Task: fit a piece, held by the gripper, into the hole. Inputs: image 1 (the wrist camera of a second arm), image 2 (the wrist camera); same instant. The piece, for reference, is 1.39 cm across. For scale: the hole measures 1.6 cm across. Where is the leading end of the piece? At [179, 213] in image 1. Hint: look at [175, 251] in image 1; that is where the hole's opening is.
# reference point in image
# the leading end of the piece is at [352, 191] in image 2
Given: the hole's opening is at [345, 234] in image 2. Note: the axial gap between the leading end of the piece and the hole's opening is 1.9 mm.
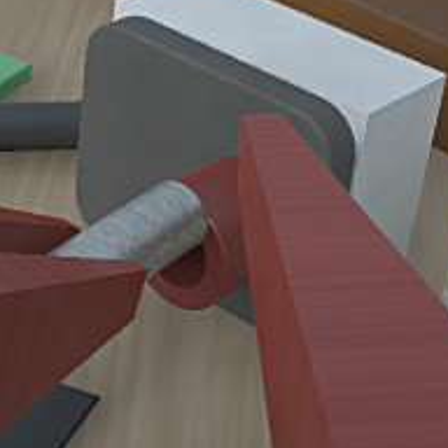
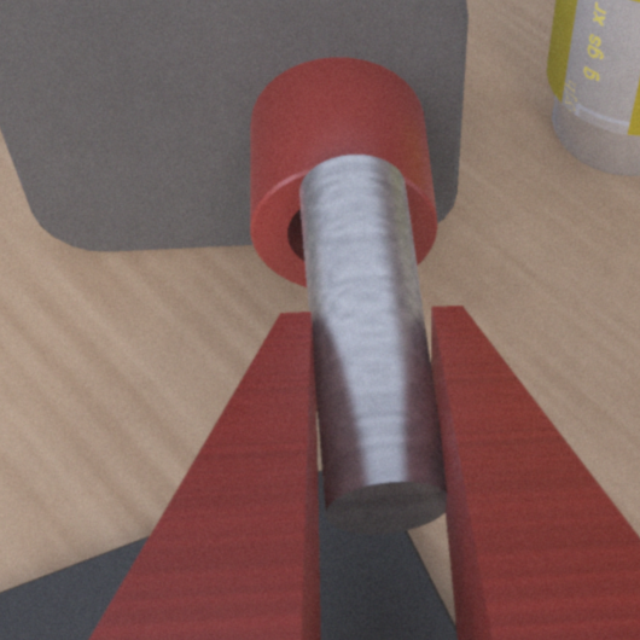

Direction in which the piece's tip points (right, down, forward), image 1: [0.63, -0.41, 0.65]
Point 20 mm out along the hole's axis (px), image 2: [352, 348]
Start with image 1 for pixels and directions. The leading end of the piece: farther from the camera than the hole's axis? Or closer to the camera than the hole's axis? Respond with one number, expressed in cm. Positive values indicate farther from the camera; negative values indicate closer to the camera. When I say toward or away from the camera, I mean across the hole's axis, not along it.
-0.8
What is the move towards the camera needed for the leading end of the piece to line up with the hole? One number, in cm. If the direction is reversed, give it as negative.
-0.8
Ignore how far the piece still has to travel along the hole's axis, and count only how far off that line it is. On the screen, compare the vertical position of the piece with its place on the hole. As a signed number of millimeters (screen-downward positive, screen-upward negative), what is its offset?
-6 mm
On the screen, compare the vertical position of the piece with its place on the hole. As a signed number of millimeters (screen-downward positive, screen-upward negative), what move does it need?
+6 mm
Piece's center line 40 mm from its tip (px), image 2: [383, 464]
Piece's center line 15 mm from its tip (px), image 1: [128, 246]
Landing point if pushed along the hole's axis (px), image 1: [185, 210]
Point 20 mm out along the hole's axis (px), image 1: [106, 288]
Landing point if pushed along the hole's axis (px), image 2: [352, 180]
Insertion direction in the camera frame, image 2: [-0.10, -0.81, 0.57]
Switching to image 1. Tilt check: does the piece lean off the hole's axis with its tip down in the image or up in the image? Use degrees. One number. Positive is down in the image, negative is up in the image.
-4.8
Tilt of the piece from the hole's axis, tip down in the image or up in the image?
Up
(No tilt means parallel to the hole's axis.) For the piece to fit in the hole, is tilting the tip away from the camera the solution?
Yes
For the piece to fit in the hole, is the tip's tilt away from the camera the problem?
No
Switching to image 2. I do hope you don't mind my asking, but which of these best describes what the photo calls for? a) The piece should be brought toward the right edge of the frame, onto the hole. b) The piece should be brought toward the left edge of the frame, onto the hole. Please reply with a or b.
b
